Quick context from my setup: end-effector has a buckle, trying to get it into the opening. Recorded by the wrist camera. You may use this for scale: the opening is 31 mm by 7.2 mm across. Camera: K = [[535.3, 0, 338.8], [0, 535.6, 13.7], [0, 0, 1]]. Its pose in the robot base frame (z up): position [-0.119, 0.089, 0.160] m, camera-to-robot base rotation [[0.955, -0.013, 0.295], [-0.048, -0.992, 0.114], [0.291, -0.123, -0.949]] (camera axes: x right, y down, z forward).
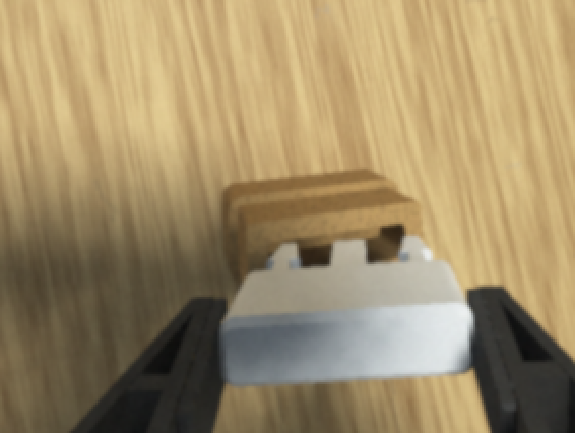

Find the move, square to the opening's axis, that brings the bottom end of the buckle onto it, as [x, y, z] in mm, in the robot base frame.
[1.5, -2.6, 0.0]
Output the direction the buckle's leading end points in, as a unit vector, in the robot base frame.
[0.33, 0.02, -0.94]
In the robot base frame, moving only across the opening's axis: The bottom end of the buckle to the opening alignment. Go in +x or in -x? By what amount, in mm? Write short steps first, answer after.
Move right ≈ 1.6 mm, along [1.00, -0.05, 0.00]
Move down in the image ≈ 2.5 mm, along [-0.05, -1.00, 0.00]
x: 1.6 × 1.0 + 2.5 × -0.05 = 1.5 mm
Answer: +x, 1.5 mm
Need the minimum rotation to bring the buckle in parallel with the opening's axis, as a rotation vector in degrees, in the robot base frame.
[-1, 19, 0]
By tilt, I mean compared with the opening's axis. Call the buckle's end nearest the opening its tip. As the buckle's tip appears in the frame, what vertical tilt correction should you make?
Tip tilted down
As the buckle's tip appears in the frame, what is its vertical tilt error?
Tip tilted up
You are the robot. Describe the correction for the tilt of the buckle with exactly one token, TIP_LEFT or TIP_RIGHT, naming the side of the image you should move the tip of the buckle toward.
TIP_LEFT
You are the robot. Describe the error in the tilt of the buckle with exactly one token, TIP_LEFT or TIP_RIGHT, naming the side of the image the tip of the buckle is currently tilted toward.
TIP_RIGHT
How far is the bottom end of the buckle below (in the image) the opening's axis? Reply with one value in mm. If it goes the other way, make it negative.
-2.5
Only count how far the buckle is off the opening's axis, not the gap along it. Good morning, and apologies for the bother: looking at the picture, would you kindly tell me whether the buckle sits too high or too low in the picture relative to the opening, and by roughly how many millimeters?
Too high, by 2.5 mm
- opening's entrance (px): [340, 249]
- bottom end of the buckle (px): [350, 255]
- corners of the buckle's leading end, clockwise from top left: [281, 244], [418, 235], [420, 266], [282, 275]
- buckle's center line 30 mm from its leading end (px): [347, 332]
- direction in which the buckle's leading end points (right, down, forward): [0.04, 0.09, 0.99]
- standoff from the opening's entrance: 12.1 mm
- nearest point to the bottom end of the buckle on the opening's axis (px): [358, 268]
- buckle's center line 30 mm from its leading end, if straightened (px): [417, 320]
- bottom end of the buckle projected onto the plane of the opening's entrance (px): [333, 238]
